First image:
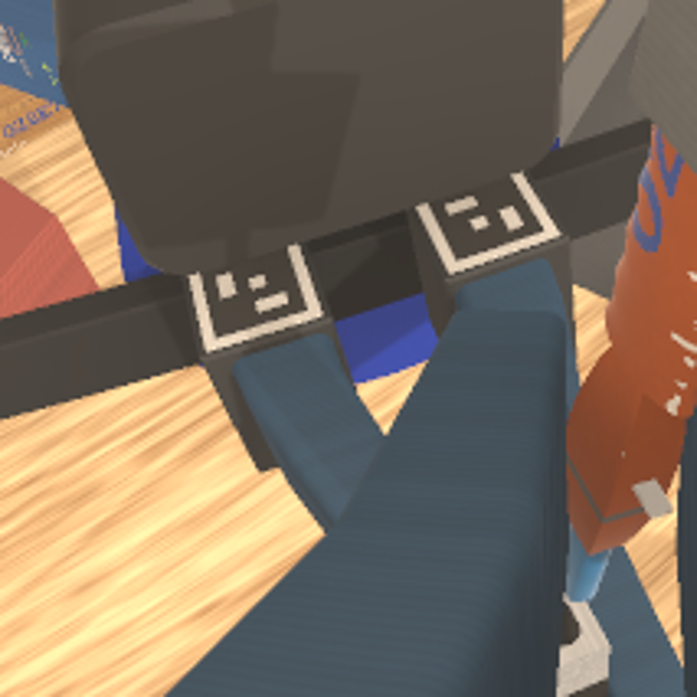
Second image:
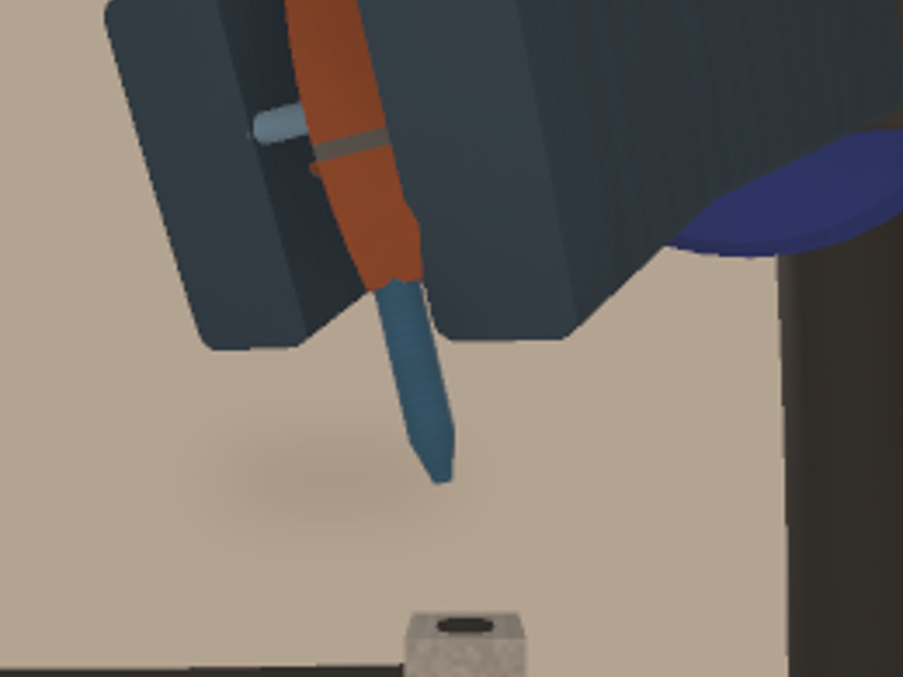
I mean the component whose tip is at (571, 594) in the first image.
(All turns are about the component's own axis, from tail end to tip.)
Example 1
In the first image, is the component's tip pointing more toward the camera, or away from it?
Away
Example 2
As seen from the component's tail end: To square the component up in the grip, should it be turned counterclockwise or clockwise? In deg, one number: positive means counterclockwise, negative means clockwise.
-27.3
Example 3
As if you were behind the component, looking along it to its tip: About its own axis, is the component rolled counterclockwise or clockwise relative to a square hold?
Counterclockwise
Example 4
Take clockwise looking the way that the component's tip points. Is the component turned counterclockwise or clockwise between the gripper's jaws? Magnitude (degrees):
Counterclockwise, 27.3°
